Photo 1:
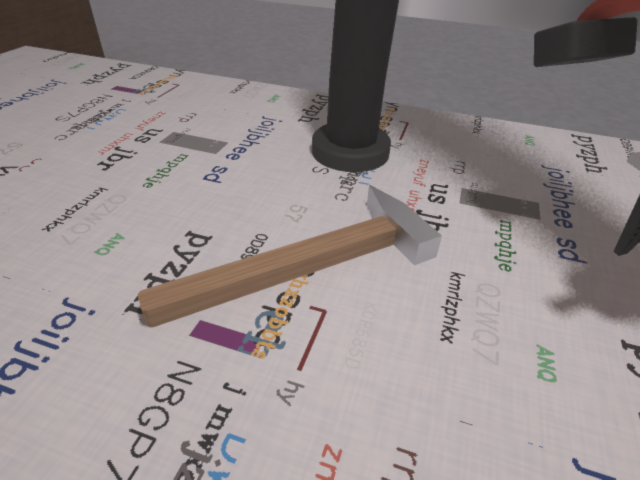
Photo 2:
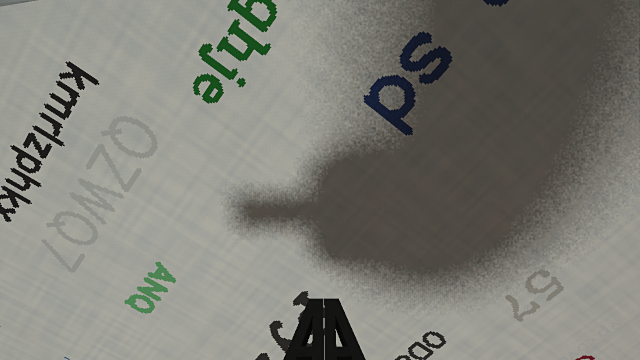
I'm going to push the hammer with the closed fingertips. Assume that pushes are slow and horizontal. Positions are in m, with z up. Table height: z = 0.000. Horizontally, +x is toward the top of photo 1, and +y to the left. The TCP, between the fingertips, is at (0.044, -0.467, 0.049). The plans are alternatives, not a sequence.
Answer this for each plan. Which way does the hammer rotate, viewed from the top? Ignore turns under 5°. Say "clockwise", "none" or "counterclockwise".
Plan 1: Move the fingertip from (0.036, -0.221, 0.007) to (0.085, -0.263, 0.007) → clockwise
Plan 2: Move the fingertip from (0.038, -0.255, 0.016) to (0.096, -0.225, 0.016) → clockwise
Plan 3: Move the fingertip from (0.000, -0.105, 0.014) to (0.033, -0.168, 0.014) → none
